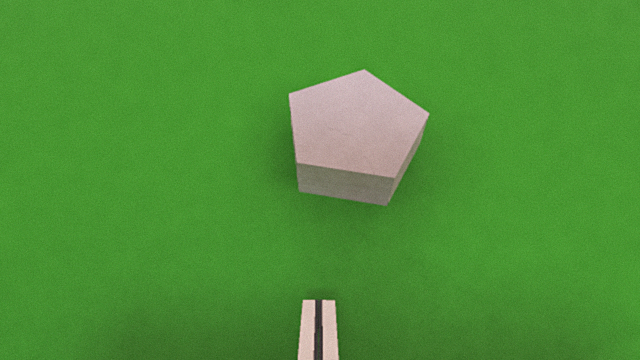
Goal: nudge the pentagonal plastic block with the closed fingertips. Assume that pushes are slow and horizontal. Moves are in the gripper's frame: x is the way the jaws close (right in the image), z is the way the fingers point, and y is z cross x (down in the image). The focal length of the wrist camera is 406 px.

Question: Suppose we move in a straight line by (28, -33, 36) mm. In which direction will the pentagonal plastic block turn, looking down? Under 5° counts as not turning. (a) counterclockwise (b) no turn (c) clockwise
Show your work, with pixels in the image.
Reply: The push goes from (318, 314) to (397, 182).
In the image, it goes mostly up.
The center of mass is at (352, 136). Projected to the push's height, it's at (352, 141).
The push's line passes right of the center of mass.
Pushing up, right of the center of mass, turns it counterclockwise.
Answer: a
